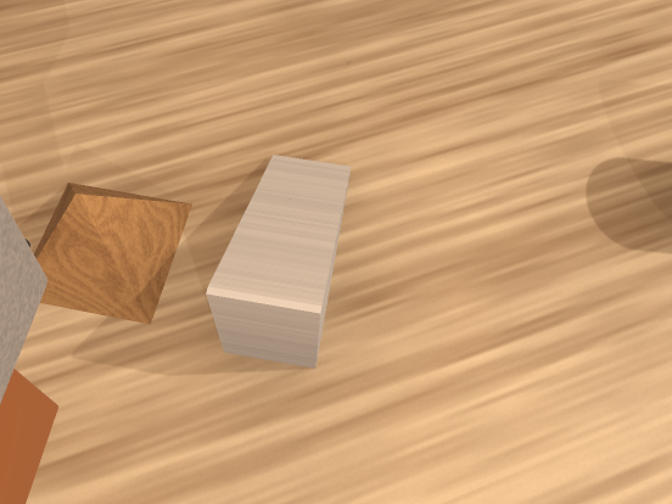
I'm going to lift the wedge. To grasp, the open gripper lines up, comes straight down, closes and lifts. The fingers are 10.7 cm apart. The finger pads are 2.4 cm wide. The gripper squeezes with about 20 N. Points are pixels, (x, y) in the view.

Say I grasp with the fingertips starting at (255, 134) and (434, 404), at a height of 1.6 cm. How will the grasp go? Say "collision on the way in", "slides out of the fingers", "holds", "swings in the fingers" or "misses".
slides out of the fingers
